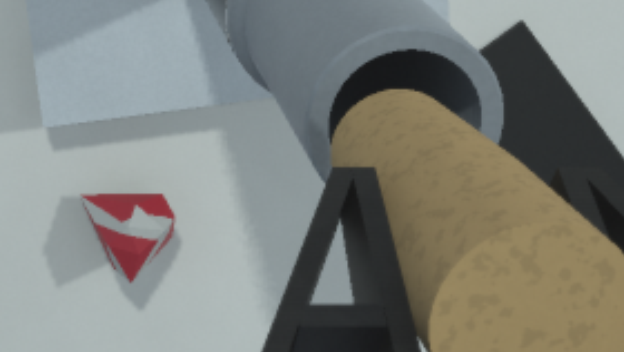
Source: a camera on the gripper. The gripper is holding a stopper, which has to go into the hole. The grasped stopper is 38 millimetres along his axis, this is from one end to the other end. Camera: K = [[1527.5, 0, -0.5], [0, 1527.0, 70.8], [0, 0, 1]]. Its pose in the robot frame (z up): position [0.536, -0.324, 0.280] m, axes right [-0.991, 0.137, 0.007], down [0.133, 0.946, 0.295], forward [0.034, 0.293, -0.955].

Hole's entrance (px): [404, 122]
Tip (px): [394, 149]
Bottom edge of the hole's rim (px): [399, 194]
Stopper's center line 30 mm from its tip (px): [501, 279]
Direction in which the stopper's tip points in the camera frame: [-0.04, -0.29, 0.96]
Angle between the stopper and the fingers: 31 deg
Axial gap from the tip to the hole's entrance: 0.0090 m
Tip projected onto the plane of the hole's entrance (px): [372, 120]
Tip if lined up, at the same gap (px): [428, 152]
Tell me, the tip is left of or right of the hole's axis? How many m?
Left, 0.0034 m
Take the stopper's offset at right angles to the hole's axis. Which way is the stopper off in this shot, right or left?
It's off to the left.
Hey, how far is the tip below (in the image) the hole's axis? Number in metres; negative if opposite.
-0.0003
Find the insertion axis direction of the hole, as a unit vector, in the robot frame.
[0.00, 0.00, -1.00]
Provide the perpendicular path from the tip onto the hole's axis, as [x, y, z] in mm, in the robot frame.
[-3.4, 0.8, 0.0]
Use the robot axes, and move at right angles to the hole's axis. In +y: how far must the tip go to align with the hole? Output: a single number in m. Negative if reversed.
+0.0008
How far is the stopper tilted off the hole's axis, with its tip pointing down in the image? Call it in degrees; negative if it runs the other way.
0
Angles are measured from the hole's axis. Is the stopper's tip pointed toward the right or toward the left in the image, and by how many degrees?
Toward the left, 2°
